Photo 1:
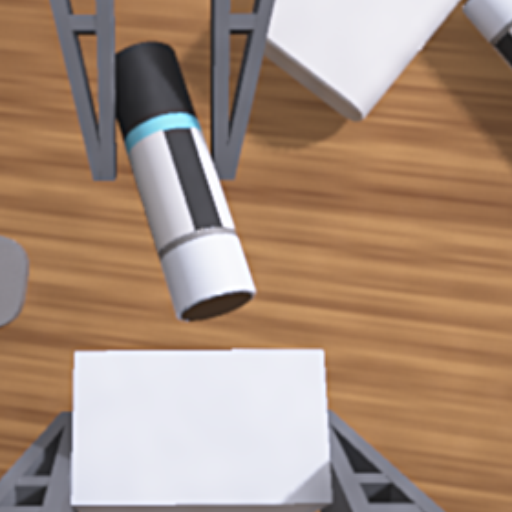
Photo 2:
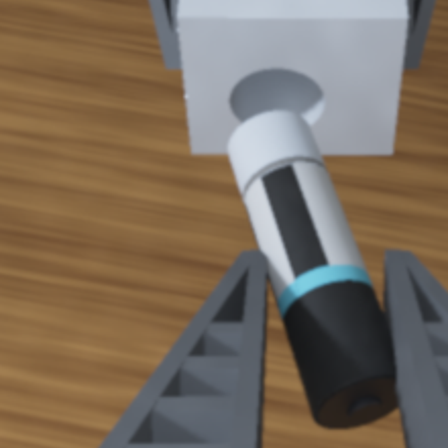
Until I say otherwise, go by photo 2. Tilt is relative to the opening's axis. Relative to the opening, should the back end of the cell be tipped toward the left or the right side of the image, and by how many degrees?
Toward the left side, 16 degrees

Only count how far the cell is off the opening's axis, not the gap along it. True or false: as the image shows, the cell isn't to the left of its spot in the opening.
False

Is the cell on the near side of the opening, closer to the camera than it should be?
Yes

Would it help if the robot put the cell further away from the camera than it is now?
Yes
